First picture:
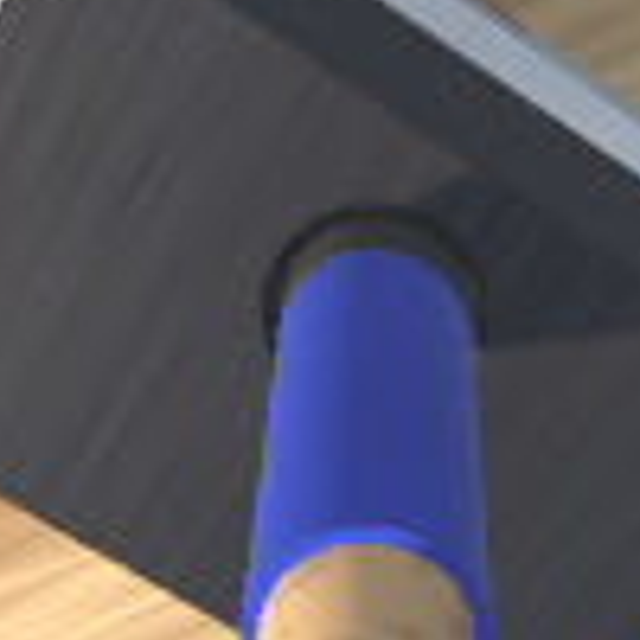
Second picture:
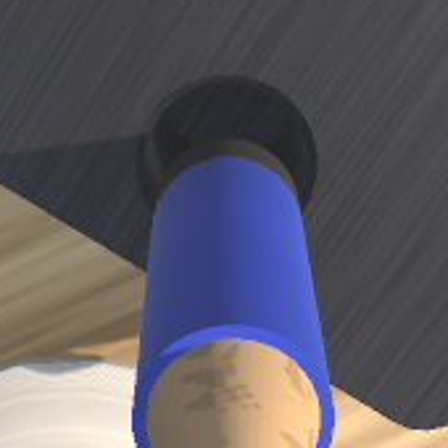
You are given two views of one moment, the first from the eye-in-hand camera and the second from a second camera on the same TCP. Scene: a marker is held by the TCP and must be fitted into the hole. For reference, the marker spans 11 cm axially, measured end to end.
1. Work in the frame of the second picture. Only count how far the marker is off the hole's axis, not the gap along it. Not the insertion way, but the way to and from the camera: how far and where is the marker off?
3.6 mm too far from the camera
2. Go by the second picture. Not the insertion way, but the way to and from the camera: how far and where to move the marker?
3.6 mm closer to the camera
